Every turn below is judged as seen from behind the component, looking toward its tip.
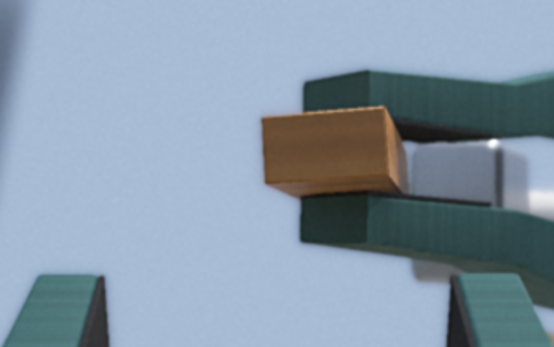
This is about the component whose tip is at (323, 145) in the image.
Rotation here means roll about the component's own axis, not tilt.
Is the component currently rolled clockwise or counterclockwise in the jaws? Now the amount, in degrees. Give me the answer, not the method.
5° clockwise
